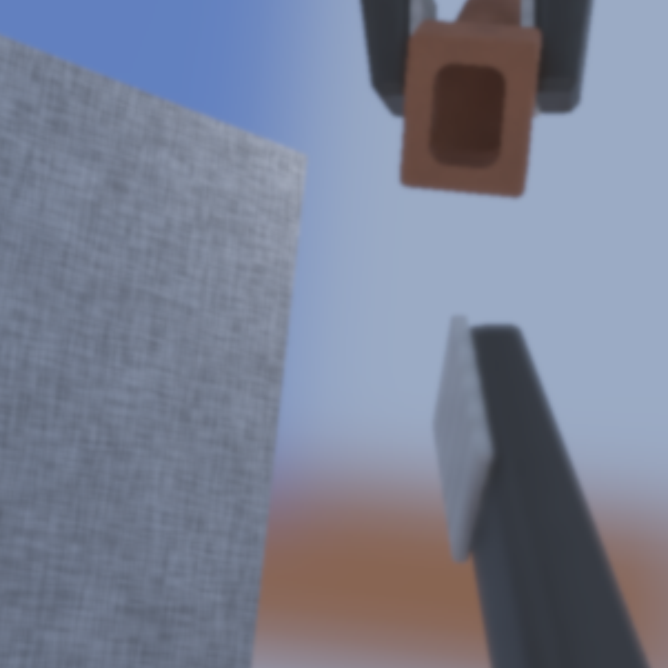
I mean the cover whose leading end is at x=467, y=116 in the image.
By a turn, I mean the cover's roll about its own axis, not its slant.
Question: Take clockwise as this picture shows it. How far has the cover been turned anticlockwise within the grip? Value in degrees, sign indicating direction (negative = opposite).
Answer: -6.6
